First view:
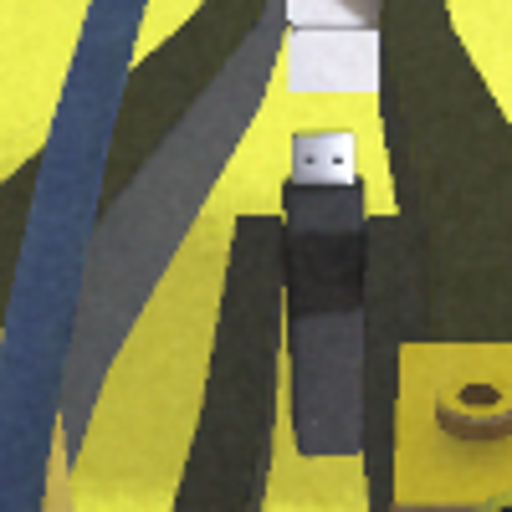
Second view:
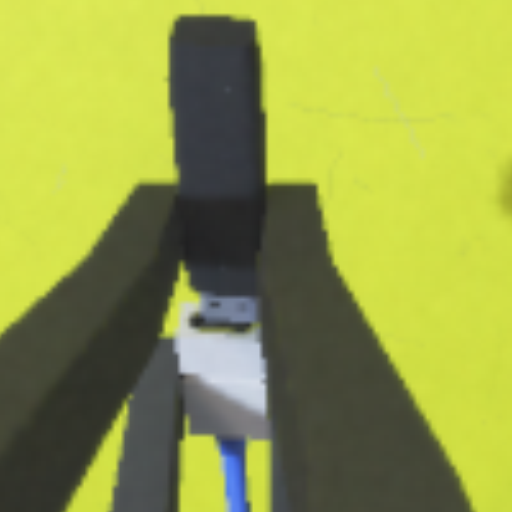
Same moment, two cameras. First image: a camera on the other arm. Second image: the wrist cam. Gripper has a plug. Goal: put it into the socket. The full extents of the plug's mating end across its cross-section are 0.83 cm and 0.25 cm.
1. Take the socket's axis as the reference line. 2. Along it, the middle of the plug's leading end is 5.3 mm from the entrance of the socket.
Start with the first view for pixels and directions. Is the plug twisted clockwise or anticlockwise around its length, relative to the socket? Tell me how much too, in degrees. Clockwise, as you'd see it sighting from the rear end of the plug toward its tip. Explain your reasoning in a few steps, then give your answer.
Across its tip, its midline runs from [290, 132] to [355, 130]
Matched to the socket, that would run from [290, 131] to [355, 130]
So it's rolled about 1° clockwise
So: 1° clockwise
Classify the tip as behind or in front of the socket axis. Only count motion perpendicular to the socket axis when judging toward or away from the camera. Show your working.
The first view: tip at [323, 131], socket at [337, 83]
The second view: tip at [231, 315], socket at [222, 322]
Let g be the gap along the axis, d the offset away from the first view's camera, and s the offset to the right in the first view
s ≈ -1.9 mm
In the first view it looks 6.1 mm out along the axis: 0.94 g - 0.34 d = 6.1
In the second view it looks 0.8 mm out along the axis: 0.67 g + 0.74 d + 0.13 s = 0.8
Solving: g = 5.3 mm, d = -3.4 mm
So: In front
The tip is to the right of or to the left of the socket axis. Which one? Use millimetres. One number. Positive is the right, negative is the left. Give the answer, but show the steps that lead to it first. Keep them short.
Tip at [323, 131], socket at [337, 83]
Gap along the axis ≈ 5.3 mm
Pushed straight in, it lands at [322, 92]
Its miss has a component of 14.8 px to the left
Scale that way ≈ 7.86 px/mm
Offset = 14.8 / 7.86 = 1.9 mm
So: -1.9
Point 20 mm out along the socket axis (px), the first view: [338, 224]
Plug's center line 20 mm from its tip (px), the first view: [325, 271]
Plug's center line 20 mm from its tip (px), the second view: [224, 208]
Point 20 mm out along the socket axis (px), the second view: [214, 219]
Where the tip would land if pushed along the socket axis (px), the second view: [233, 341]
